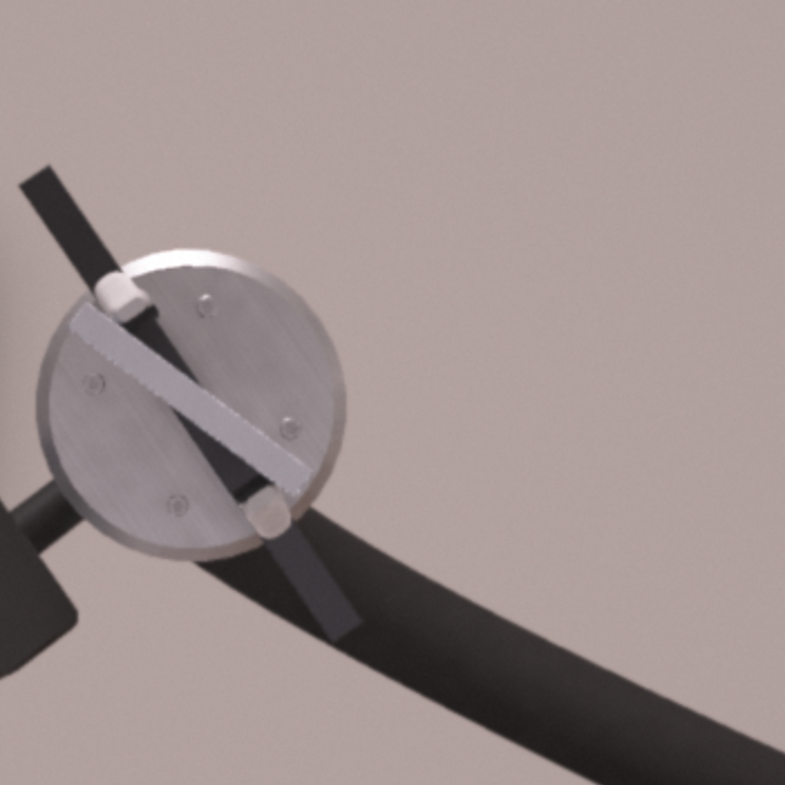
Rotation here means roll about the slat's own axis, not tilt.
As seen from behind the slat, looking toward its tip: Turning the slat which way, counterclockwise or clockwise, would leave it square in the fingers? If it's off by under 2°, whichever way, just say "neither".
counterclockwise

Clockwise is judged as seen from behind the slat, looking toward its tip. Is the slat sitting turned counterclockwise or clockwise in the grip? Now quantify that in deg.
19° clockwise
